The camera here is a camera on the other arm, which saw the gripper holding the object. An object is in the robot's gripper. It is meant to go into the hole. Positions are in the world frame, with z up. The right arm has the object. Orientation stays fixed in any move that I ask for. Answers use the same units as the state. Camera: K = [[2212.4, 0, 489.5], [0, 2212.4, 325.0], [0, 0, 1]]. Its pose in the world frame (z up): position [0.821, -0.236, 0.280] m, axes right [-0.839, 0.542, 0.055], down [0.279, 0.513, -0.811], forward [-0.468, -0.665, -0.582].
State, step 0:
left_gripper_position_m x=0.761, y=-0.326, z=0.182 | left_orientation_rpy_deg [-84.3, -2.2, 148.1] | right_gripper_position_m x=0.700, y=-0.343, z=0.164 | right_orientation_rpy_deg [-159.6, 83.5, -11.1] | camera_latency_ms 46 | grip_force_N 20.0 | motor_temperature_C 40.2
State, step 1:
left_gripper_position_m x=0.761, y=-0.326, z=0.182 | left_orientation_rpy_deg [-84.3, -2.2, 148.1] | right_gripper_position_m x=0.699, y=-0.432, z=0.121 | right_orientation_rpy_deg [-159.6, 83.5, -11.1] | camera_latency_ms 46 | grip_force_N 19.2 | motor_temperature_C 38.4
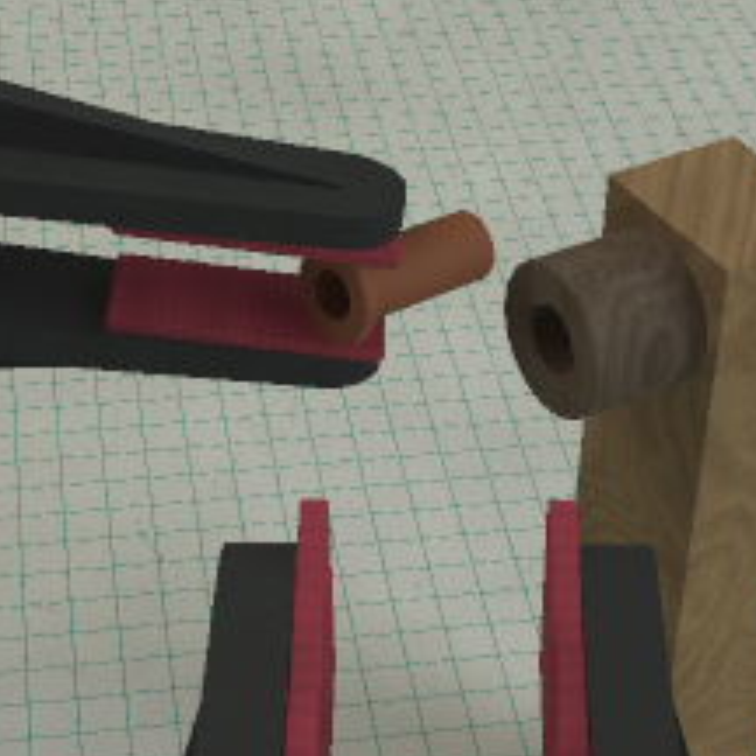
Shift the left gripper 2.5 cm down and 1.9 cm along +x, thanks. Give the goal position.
x=0.780, y=-0.326, z=0.157
